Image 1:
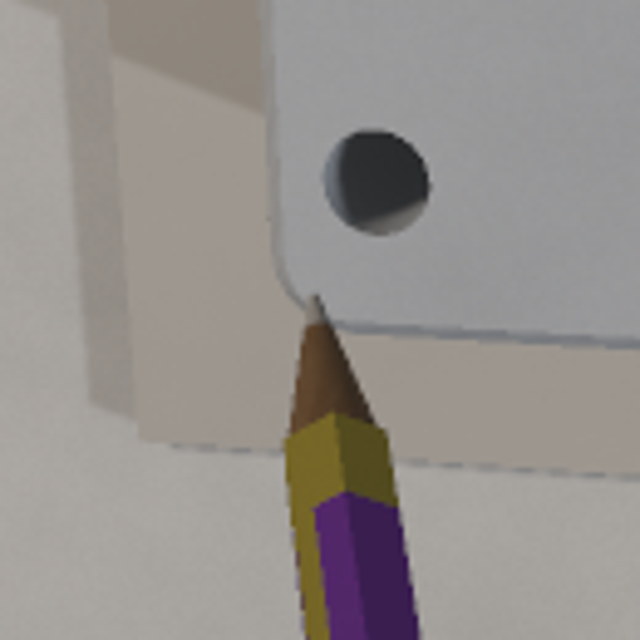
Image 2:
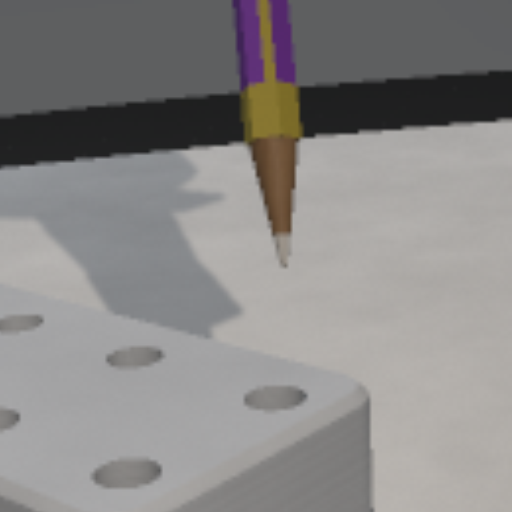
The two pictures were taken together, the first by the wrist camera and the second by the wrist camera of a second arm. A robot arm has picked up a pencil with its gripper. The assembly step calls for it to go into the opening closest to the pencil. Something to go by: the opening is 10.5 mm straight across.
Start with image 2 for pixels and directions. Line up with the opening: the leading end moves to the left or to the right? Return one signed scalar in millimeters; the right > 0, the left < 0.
-2.9
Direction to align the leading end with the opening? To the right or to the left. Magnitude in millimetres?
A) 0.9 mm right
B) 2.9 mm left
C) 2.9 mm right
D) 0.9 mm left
B
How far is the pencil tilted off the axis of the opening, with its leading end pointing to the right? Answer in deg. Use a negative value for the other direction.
1
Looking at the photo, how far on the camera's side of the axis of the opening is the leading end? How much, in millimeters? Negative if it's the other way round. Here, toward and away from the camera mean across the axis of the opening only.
-3.0
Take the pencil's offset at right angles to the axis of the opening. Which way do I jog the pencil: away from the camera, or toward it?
toward
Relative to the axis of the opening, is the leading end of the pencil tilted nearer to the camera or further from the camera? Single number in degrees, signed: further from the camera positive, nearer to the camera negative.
-28
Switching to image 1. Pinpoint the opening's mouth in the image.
(376, 183)
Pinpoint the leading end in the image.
(313, 297)
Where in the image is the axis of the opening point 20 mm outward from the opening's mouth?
(319, 246)
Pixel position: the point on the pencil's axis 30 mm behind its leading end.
(347, 534)
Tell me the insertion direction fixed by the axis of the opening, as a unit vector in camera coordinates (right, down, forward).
[0.23, -0.35, 0.91]
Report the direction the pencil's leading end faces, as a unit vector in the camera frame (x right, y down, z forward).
[-0.12, -0.65, 0.75]
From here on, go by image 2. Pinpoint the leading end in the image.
(284, 266)
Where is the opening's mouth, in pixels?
(274, 397)
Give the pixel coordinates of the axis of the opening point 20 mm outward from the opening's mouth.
(267, 283)
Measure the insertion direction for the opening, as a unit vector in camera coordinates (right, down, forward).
[0.08, 0.94, 0.34]
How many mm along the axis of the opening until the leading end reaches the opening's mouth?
21.7 mm
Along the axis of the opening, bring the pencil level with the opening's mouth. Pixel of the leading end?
(292, 389)
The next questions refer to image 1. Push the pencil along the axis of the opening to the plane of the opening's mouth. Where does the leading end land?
(375, 225)
